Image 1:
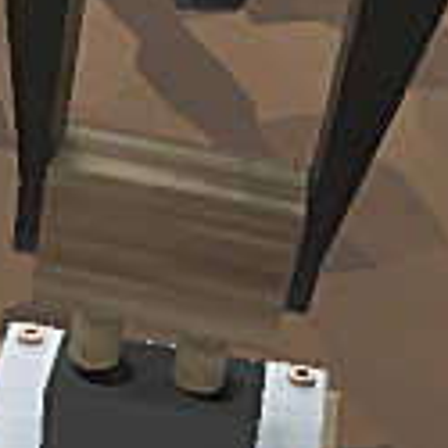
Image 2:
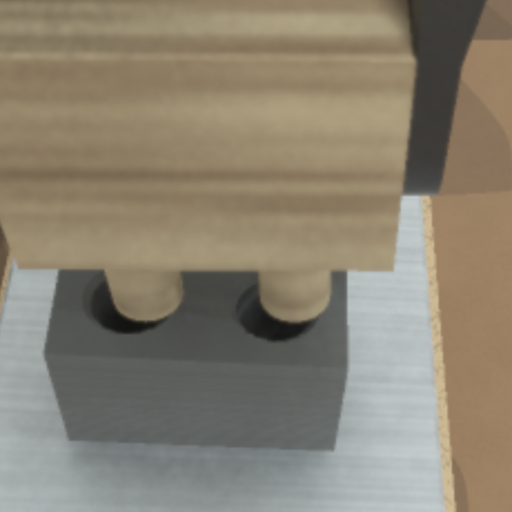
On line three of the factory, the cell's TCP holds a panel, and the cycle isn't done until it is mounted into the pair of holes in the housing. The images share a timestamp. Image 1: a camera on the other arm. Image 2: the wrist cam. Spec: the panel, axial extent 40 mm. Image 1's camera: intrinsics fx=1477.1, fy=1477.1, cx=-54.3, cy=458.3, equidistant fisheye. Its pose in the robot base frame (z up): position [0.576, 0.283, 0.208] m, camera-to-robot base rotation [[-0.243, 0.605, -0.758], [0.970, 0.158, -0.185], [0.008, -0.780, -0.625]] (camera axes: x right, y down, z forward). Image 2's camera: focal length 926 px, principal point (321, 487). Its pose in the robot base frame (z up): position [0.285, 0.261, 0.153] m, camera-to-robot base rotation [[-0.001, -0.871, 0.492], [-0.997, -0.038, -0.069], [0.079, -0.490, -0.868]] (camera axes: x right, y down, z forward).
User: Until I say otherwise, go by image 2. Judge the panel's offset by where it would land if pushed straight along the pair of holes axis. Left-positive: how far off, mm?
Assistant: -2.5 mm
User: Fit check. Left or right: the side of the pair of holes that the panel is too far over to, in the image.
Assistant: Right
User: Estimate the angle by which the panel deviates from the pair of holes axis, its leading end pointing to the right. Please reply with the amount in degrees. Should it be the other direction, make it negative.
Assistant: 4
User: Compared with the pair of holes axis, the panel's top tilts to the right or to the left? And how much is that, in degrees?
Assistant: Left, 4°
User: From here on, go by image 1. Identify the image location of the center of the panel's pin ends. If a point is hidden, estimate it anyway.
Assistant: (144, 368)
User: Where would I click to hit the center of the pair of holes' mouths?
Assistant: (158, 374)
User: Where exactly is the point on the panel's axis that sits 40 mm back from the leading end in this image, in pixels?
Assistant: (182, 167)
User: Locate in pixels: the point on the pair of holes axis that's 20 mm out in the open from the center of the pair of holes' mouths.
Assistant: (169, 277)
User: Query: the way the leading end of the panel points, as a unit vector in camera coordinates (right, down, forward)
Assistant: [-0.08, 0.76, 0.64]
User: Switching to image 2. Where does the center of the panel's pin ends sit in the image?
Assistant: (222, 297)
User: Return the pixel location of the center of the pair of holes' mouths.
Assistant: (202, 302)
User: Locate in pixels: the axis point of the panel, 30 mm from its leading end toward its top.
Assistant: (196, 93)
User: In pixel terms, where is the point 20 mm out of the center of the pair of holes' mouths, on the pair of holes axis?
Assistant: (196, 180)
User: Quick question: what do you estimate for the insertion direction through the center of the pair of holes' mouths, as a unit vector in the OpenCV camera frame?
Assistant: [-0.08, 0.49, 0.87]
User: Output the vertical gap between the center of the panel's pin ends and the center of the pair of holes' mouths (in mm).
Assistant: 1.0 mm
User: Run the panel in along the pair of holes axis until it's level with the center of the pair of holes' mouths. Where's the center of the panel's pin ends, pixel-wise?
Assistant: (222, 302)
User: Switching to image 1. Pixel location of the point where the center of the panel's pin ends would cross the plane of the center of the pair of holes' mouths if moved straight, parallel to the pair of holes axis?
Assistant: (144, 373)
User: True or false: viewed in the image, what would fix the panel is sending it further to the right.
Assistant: True
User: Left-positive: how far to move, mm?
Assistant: -2.5 mm
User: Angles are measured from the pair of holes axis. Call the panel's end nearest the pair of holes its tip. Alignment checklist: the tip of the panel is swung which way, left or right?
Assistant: left
